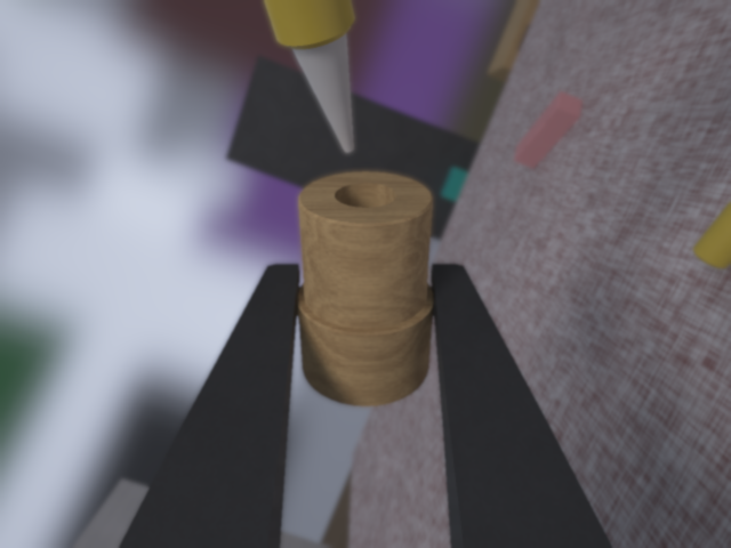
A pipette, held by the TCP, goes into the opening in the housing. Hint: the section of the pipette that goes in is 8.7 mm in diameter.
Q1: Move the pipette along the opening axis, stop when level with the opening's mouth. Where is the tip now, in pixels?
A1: [349, 197]

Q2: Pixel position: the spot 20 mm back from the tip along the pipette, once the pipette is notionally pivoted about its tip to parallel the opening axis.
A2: [347, 21]

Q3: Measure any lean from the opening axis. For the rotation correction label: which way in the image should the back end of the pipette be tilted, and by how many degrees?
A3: Right, 12.6°

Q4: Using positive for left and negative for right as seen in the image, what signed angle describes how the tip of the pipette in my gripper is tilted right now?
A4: -12.6°

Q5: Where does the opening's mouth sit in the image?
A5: [365, 194]

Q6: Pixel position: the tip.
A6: [349, 149]

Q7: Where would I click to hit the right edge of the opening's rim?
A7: [396, 194]

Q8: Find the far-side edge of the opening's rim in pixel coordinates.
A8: [365, 183]

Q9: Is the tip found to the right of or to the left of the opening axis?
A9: left

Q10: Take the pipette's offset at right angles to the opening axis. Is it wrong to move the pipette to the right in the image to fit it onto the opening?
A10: No

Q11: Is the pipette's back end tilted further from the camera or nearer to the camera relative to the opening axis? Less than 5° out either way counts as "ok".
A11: nearer

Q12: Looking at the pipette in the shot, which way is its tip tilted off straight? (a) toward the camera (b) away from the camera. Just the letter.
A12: b

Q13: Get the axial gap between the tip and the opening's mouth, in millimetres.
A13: 9 mm

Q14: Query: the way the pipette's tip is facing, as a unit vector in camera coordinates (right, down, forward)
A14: [0.21, 0.70, 0.68]

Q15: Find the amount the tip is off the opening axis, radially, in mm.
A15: 3 mm
